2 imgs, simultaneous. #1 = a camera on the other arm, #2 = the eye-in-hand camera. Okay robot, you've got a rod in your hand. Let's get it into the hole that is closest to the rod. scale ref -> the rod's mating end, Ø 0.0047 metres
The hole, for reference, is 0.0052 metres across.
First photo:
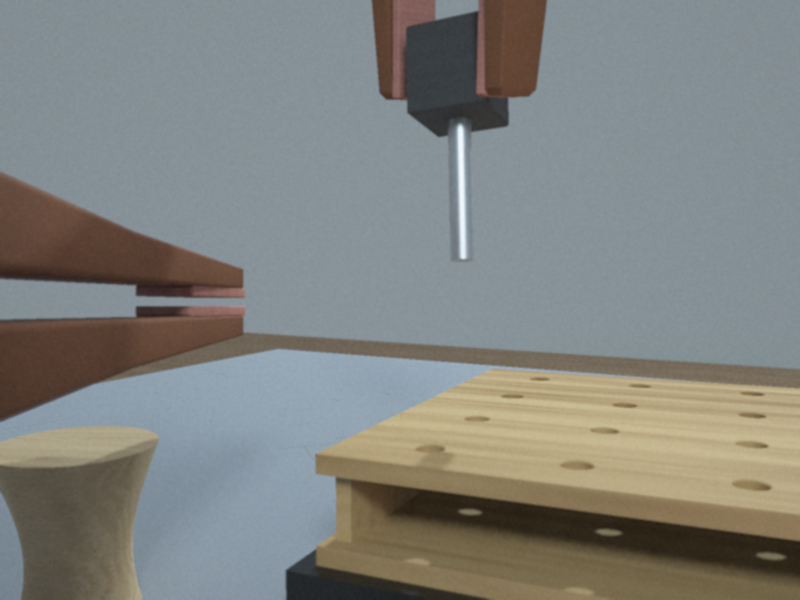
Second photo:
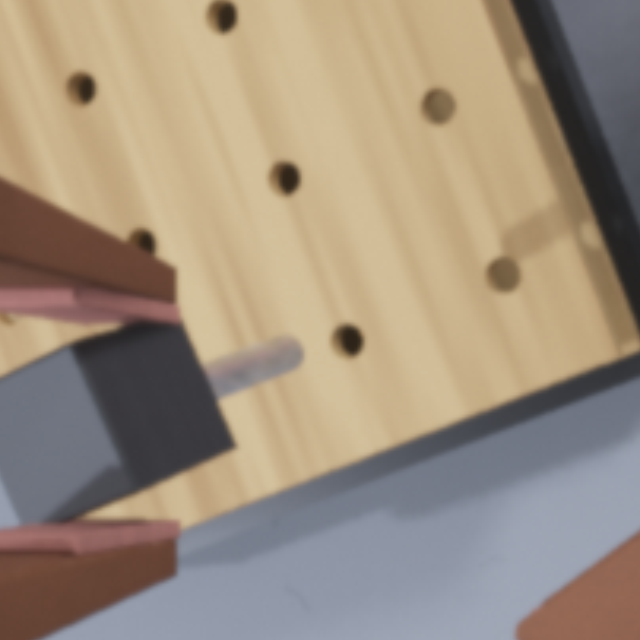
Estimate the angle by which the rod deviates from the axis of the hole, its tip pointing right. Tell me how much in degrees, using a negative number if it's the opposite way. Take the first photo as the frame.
1
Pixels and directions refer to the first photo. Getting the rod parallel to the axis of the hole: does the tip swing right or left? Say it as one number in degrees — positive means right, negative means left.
-1
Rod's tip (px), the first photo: (462, 260)
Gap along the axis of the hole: 32.6 mm
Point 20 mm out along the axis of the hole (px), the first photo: (477, 321)
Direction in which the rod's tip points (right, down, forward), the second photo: [0.40, -0.24, 0.88]
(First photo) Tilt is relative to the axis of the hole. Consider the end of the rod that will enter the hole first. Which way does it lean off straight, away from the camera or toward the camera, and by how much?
Toward the camera, 10°
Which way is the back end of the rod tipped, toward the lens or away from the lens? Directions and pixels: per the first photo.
Away from the lens
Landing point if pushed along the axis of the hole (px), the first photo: (461, 422)
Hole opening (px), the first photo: (476, 418)
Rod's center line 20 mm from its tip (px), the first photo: (460, 161)
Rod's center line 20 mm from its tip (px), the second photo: (199, 386)
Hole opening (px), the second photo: (347, 341)
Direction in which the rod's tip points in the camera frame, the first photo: [0.01, 0.99, -0.10]
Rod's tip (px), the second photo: (288, 352)
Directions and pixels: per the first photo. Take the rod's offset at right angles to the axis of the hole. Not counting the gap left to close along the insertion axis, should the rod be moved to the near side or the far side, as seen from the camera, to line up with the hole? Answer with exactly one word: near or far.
far
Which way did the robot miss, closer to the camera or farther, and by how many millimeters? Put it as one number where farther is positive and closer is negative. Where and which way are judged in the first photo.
-3.9 mm
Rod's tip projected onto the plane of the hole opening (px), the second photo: (378, 339)
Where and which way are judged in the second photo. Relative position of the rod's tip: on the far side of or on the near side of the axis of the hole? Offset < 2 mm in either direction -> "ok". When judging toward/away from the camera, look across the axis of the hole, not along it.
Near side
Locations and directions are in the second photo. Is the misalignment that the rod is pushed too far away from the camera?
No
